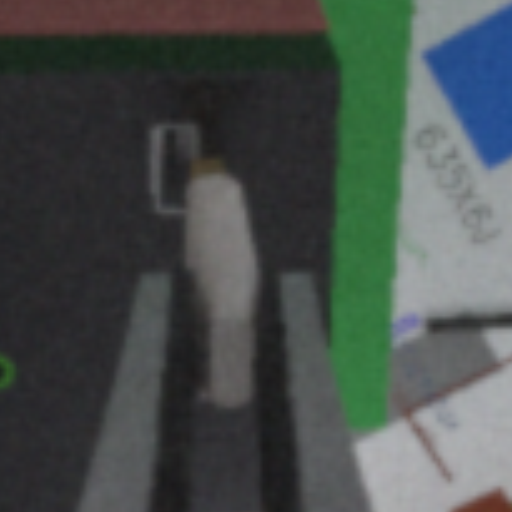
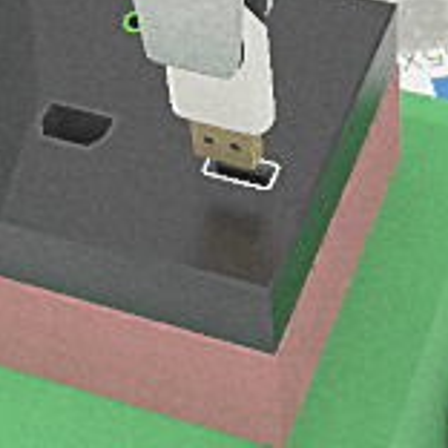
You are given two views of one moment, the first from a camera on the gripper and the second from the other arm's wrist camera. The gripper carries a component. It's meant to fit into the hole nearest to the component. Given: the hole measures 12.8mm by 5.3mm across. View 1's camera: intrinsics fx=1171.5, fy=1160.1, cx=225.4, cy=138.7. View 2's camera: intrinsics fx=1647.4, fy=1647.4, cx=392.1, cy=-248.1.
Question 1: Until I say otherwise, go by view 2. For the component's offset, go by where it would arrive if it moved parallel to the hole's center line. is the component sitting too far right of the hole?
no
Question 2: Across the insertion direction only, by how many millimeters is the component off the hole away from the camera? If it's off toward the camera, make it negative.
-3.9 mm
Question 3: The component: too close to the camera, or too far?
Too close
